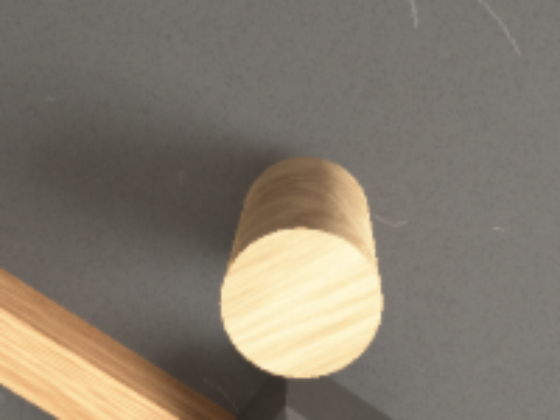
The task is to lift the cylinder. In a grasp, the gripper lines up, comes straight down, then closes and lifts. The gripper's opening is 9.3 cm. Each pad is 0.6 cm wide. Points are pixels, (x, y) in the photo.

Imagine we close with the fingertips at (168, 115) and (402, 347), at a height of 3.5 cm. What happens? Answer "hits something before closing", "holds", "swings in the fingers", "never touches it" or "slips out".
holds
